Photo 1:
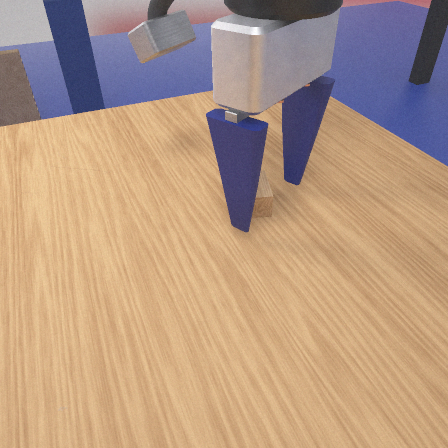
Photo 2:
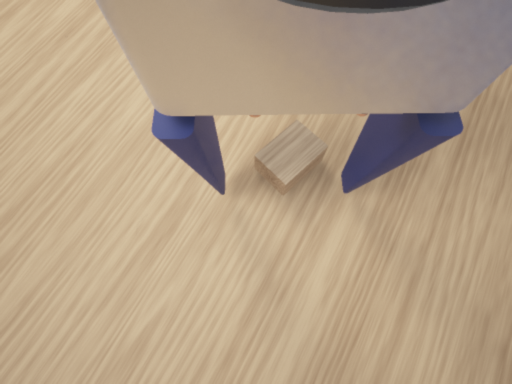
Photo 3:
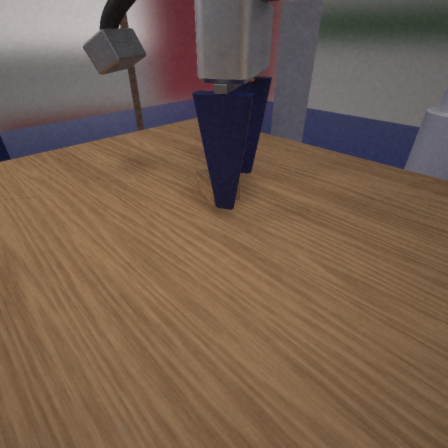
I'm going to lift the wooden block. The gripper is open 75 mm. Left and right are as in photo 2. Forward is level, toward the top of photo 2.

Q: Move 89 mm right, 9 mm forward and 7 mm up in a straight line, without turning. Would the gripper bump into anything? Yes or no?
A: Yes
